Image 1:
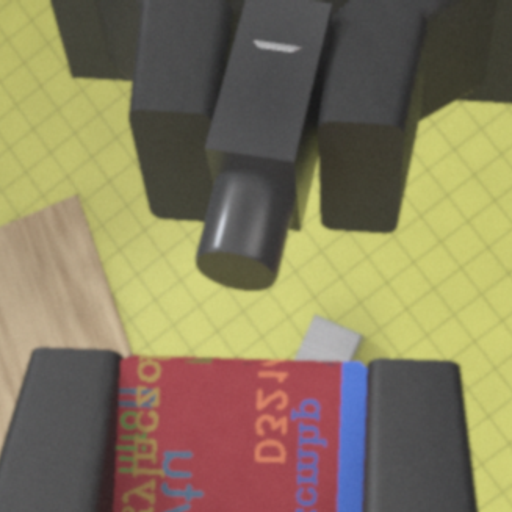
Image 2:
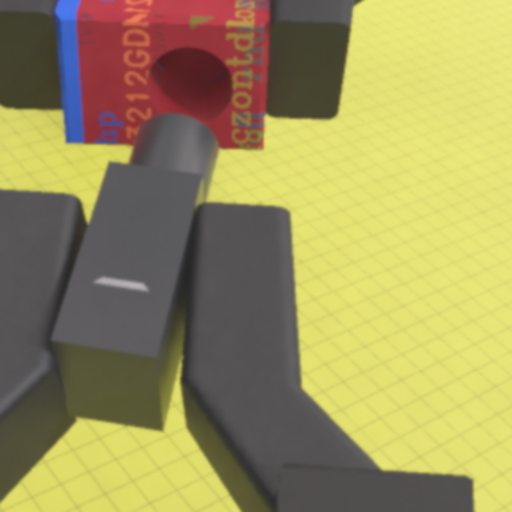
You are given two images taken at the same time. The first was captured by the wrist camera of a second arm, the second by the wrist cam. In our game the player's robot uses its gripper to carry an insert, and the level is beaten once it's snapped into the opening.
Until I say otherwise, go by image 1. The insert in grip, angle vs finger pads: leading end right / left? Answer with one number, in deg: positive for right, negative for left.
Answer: -6
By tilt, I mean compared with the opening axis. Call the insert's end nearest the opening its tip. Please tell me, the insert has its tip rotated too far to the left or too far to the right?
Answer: Too far to the left.
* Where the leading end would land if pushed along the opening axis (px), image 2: (184, 95)
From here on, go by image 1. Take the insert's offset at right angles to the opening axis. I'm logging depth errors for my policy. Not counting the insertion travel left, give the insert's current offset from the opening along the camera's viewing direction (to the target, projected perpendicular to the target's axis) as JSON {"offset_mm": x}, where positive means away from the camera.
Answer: {"offset_mm": 1.1}
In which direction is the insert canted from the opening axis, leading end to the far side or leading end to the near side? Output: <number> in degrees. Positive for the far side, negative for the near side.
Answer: -16
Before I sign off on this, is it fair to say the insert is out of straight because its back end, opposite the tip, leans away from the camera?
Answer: Yes
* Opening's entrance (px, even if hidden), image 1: (224, 364)
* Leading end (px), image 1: (235, 272)
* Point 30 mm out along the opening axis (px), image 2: (172, 228)
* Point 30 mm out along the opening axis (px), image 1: (235, 105)
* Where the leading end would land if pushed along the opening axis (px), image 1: (231, 365)
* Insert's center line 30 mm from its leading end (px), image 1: (288, 61)
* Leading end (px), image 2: (178, 140)
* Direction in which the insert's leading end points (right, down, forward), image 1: [-0.19, 0.92, -0.36]
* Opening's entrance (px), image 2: (189, 86)
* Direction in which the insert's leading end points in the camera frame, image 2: [0.17, -0.79, 0.59]
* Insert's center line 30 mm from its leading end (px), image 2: (117, 361)
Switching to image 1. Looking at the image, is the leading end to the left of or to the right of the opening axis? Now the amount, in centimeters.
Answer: Right, 0.08 cm
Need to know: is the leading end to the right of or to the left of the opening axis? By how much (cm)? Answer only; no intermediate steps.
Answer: Right, 0.08 cm
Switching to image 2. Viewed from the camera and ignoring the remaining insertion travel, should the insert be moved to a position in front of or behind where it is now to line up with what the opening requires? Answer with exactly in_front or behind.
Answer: in_front
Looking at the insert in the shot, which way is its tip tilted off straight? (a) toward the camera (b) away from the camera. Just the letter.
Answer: a
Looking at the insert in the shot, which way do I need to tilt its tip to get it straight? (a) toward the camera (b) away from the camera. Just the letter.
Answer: b
